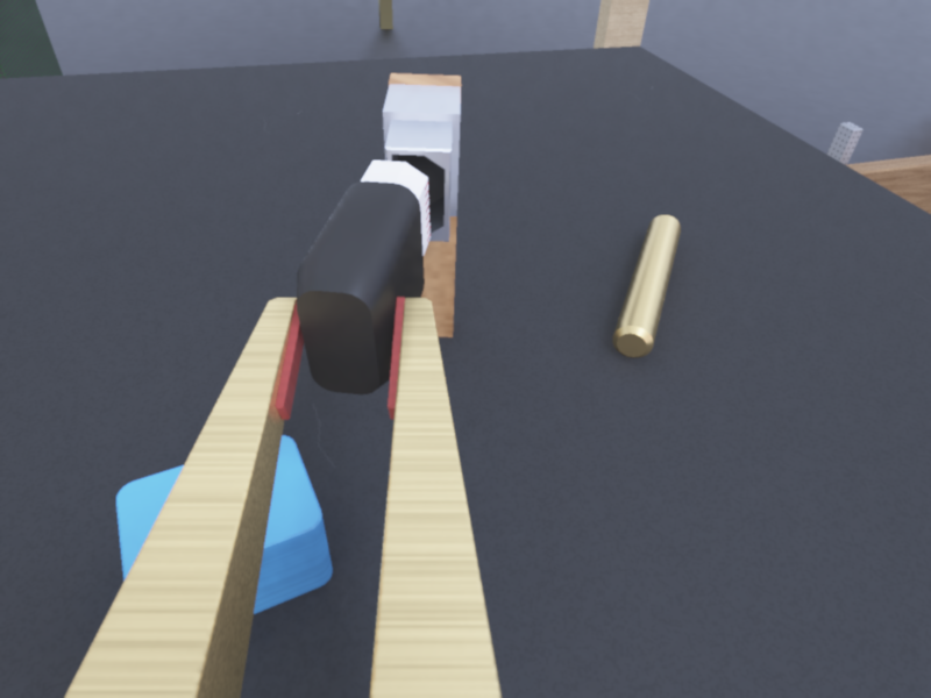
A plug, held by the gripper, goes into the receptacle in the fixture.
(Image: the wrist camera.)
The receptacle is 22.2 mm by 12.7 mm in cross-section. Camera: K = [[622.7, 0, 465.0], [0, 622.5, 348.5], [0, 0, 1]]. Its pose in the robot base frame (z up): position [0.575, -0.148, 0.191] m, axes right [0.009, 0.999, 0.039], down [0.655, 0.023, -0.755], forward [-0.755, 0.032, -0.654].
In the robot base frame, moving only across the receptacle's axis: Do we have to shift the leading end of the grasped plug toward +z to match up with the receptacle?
no
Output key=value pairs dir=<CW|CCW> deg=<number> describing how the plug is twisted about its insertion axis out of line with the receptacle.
dir=CCW deg=2
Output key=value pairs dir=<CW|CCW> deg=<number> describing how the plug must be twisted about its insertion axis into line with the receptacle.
dir=CW deg=2
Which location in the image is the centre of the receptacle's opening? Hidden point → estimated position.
(418, 197)
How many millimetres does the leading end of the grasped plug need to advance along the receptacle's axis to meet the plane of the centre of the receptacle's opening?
11 mm
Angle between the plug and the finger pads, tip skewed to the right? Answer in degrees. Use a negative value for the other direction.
8
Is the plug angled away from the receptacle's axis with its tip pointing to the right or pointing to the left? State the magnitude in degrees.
9° right
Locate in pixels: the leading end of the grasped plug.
(403, 206)
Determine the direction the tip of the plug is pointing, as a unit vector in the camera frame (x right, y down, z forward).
[0.14, -0.64, 0.75]
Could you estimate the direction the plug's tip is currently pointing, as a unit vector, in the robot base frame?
[-0.99, 0.15, 0.00]
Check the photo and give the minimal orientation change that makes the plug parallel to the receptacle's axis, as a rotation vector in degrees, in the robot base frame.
[0, 0, 9]
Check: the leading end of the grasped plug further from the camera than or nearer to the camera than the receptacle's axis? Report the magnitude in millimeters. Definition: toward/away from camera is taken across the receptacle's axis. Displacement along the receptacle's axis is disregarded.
3 mm nearer
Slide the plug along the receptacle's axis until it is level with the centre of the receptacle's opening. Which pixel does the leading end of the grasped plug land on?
(406, 184)
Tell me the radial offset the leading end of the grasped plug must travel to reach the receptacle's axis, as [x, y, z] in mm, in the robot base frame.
[0.0, 3.0, -3.6]
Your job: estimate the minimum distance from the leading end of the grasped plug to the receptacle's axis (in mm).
5
